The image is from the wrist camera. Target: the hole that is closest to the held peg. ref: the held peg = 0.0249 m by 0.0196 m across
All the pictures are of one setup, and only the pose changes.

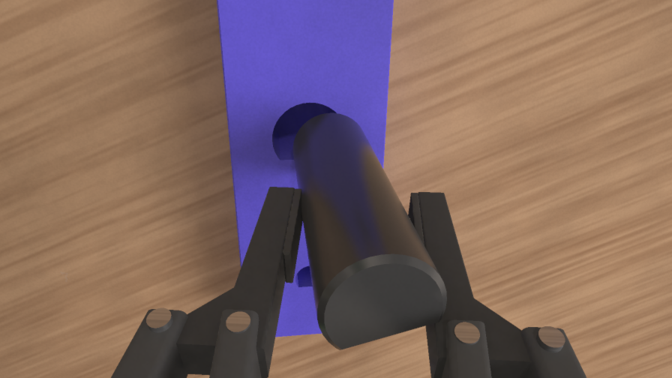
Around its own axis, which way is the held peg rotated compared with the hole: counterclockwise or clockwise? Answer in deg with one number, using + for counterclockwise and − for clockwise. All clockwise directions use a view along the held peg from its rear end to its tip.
15
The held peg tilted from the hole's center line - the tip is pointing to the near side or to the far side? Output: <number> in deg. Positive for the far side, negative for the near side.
-1
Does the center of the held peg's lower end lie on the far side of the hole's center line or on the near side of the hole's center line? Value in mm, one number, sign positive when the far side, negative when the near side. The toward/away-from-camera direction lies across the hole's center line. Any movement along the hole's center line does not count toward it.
4
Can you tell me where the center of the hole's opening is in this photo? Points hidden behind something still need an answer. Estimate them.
x=309, y=139
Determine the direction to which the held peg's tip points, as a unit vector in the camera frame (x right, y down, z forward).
[-0.13, -0.45, 0.89]
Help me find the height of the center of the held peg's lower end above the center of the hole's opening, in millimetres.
1

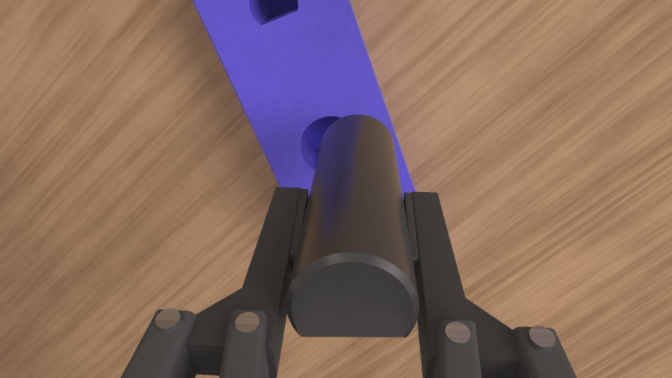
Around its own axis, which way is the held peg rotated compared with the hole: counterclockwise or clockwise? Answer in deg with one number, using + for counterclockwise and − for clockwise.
-18
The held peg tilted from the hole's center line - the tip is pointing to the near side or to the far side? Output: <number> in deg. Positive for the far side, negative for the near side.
-2
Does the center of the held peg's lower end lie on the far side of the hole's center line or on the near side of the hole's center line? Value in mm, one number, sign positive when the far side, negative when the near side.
-9
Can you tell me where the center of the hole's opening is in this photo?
x=331, y=146
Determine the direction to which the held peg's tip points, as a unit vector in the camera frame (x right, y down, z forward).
[0.06, -0.44, 0.90]
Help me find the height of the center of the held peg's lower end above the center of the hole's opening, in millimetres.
31

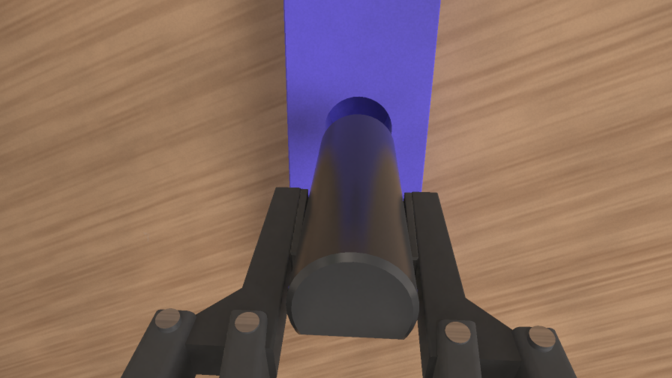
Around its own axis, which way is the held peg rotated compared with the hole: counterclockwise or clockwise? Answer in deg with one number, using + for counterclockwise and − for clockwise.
0
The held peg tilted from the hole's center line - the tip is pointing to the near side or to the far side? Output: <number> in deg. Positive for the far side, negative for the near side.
0
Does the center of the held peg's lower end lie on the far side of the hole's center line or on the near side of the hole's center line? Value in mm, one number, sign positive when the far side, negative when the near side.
0
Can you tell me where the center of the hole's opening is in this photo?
x=358, y=129
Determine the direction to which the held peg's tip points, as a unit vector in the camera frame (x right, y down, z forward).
[0.06, -0.44, 0.90]
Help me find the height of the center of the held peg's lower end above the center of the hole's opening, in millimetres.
20

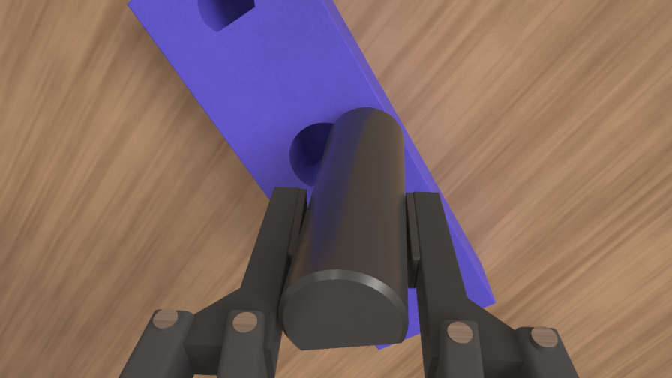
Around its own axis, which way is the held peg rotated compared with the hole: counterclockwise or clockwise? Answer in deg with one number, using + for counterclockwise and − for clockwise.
-18
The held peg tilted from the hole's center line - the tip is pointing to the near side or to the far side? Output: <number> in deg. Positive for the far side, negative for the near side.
-5
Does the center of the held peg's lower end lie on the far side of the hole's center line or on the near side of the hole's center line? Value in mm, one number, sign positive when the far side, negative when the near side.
-8
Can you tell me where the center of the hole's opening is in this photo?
x=325, y=157
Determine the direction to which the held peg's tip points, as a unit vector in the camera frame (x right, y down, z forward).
[0.12, -0.50, 0.86]
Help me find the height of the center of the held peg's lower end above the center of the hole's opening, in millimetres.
2

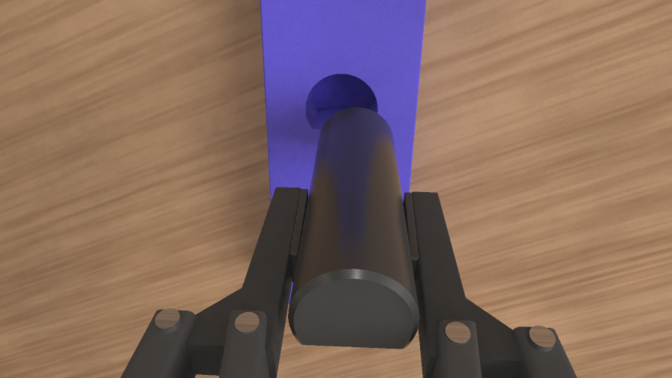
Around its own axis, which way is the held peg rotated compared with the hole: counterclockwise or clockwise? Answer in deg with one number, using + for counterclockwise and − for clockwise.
0
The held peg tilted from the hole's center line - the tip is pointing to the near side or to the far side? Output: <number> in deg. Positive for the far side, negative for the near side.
-4
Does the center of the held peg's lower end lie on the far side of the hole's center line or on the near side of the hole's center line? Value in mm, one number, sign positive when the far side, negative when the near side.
7
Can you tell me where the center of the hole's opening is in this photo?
x=341, y=110
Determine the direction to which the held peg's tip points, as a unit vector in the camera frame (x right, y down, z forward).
[0.05, -0.50, 0.87]
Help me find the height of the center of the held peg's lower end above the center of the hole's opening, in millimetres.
10
